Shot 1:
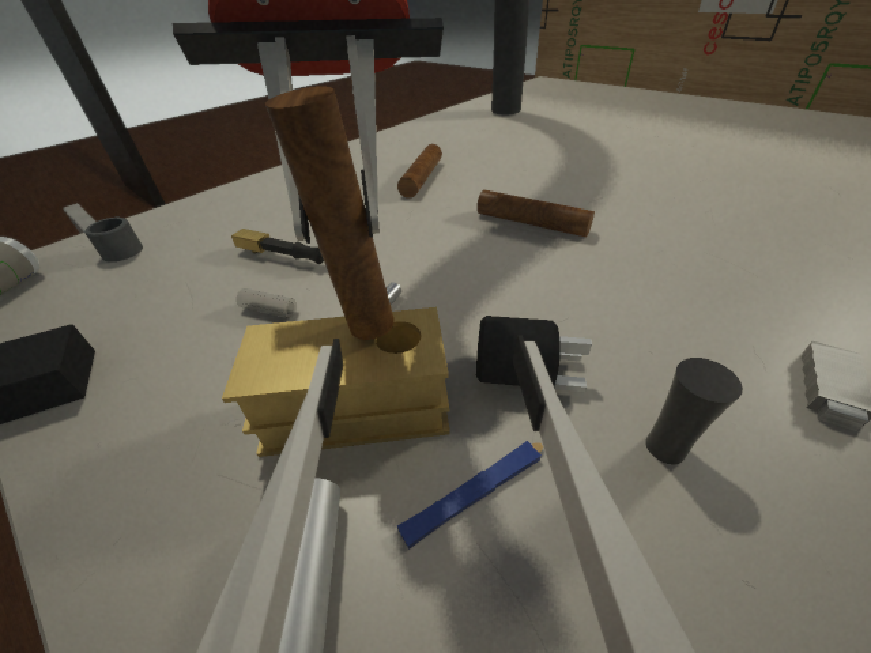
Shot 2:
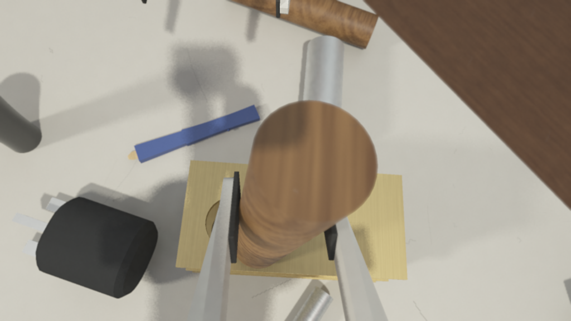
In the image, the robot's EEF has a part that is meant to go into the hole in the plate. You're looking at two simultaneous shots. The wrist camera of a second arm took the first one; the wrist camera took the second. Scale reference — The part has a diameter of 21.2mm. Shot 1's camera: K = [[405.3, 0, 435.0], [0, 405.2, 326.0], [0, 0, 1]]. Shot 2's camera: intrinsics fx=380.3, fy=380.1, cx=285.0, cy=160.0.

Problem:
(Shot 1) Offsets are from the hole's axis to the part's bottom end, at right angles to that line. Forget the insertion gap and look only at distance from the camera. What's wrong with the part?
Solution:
Too far from the camera.

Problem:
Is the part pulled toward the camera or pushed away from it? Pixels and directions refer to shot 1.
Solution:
pushed

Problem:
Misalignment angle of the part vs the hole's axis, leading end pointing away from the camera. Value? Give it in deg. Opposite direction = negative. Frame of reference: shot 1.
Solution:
1

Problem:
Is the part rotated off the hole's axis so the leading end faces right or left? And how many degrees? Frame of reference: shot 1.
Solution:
right, 5 degrees

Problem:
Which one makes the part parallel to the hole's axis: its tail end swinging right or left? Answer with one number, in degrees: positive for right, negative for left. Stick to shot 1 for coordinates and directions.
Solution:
5
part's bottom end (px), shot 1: (371, 323)
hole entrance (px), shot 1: (398, 336)
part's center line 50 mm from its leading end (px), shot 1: (342, 230)
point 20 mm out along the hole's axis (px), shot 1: (393, 303)
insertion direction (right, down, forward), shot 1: [0.04, 0.74, 0.67]
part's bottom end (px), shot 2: (258, 241)
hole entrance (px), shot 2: (231, 222)
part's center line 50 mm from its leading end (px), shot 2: (276, 215)
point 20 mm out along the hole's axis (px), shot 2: (228, 212)
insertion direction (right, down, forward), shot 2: [-0.08, 0.33, 0.94]
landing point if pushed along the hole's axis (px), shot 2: (258, 242)
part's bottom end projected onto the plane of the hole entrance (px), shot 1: (372, 328)
